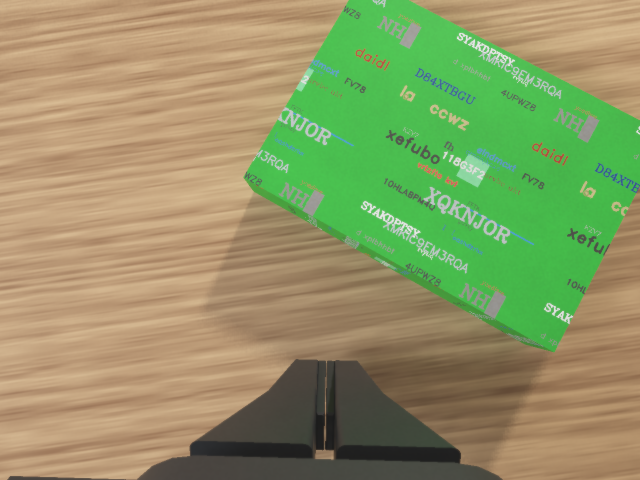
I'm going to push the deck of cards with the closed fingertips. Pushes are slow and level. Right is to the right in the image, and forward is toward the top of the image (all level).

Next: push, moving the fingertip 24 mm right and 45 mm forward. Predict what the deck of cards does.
It slides along with almost no turn.

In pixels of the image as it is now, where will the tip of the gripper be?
[408, 218]

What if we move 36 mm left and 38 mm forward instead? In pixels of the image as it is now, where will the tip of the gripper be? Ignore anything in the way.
[203, 241]

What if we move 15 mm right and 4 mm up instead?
[382, 379]

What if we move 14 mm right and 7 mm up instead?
[377, 381]

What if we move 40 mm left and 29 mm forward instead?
[188, 273]
